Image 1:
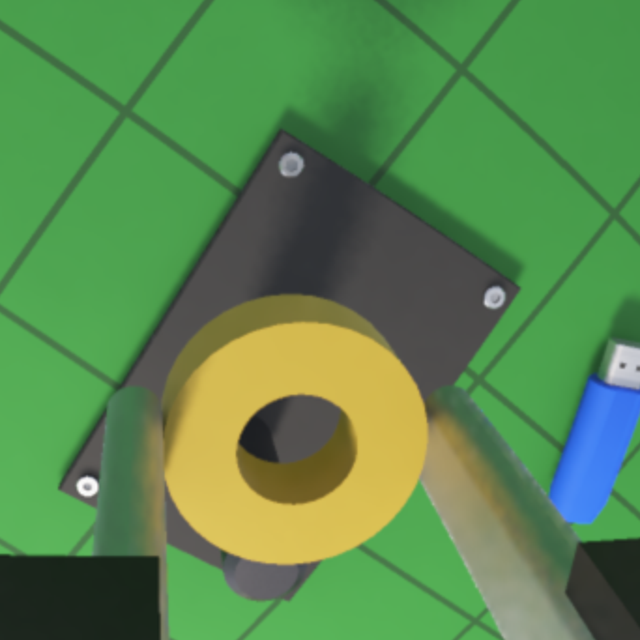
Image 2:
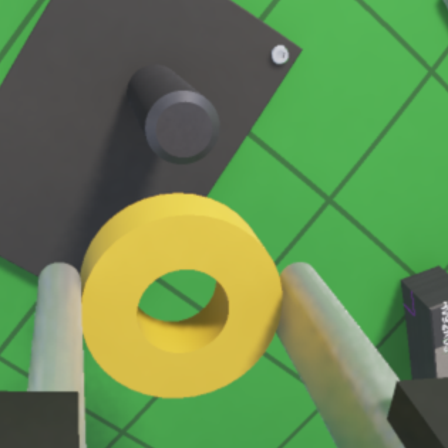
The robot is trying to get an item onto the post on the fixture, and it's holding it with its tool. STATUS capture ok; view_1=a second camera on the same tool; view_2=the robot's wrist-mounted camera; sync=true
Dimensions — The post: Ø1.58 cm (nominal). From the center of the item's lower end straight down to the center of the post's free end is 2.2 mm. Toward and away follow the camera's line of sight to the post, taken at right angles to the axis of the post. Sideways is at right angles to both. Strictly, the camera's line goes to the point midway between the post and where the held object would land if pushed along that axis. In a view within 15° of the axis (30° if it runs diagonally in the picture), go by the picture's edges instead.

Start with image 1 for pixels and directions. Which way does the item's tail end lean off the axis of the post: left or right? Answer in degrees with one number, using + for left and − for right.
0

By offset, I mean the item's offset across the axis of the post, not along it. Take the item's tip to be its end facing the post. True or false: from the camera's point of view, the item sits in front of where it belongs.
True

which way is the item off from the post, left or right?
right

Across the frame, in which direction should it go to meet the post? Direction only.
left

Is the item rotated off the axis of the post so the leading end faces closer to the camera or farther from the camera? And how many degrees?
0°
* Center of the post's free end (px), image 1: [266, 573]
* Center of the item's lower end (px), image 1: [284, 412]
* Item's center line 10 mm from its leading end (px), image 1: [293, 439]
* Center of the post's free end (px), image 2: [184, 129]
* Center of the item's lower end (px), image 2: [173, 283]
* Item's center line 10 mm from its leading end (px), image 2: [180, 303]
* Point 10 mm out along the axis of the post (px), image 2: [192, 140]
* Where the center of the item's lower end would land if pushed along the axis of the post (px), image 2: [172, 279]
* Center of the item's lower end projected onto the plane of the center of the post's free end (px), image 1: [283, 407]
